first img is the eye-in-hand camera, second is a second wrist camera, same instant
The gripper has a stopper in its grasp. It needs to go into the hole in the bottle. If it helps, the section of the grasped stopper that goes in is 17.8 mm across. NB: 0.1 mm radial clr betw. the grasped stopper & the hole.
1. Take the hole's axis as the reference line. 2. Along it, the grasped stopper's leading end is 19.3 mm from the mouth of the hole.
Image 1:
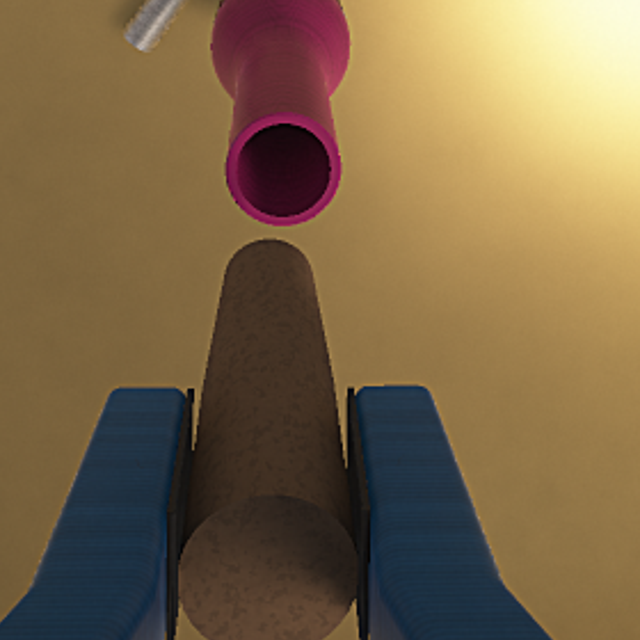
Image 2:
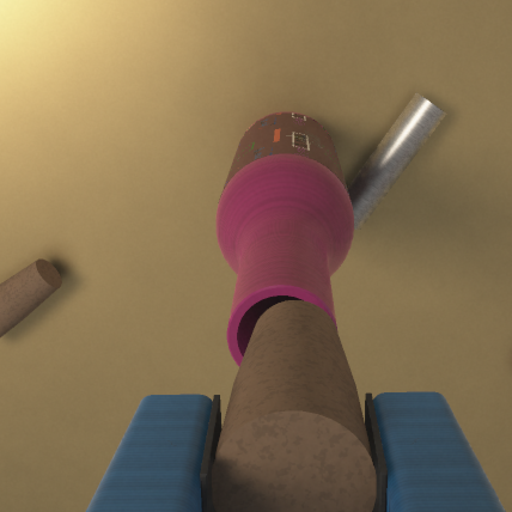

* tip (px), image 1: (268, 280)
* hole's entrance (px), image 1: (283, 170)
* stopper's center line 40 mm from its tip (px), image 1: (268, 542)
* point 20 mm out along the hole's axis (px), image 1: (284, 230)
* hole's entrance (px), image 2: (282, 337)
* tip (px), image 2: (295, 340)
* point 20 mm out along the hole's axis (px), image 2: (281, 388)
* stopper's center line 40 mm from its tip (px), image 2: (293, 470)
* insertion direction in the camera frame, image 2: [0.01, -0.29, 0.96]
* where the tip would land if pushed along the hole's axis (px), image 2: (294, 296)
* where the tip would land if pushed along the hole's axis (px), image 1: (269, 215)

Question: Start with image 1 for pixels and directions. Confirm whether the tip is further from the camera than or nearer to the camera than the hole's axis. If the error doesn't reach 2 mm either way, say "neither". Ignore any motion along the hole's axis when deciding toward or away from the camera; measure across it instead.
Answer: further

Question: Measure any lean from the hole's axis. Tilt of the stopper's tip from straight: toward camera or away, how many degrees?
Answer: Toward, 4°

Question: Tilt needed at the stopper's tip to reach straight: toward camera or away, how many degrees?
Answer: Away, 4°

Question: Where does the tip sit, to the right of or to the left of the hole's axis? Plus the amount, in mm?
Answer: left, 2.7 mm

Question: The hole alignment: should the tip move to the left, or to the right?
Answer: right

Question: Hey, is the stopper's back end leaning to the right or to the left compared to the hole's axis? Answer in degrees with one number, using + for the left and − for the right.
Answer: -1

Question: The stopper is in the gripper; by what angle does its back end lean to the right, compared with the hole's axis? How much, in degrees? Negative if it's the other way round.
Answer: 1

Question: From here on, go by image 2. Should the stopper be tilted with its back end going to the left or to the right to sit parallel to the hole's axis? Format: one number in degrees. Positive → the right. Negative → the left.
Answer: 1
